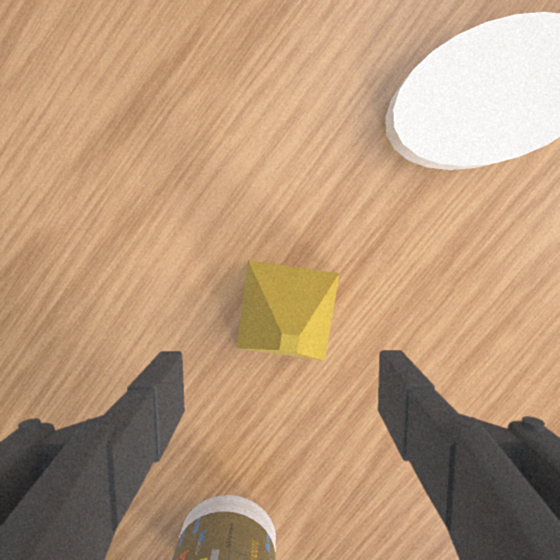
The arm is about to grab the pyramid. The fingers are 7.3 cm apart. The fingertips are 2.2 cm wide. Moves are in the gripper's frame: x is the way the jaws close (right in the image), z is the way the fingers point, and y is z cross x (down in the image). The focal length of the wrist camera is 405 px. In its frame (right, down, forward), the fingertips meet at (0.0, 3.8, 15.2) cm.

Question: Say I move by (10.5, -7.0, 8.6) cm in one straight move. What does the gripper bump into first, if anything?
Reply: Nothing
